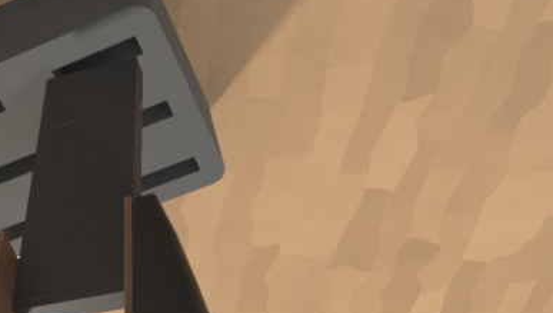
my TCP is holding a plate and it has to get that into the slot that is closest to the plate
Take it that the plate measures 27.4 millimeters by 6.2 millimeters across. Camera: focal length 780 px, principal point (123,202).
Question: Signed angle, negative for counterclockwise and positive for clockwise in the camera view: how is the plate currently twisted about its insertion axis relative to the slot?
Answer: 6°

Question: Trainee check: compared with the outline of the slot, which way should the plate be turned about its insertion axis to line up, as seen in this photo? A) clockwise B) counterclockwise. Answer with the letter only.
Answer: B

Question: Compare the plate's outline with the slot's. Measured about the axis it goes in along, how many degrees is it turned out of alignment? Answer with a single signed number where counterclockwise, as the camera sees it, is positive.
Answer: -6 degrees

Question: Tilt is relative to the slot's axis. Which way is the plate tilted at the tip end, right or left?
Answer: Right

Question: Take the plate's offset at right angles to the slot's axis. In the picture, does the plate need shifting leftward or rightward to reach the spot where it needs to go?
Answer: It needs shifting rightward.

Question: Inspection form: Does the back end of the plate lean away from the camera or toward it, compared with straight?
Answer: The back end leans 3° away from the camera.

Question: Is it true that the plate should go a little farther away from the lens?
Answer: Yes

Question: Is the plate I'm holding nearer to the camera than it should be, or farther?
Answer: It's nearer than it should be.
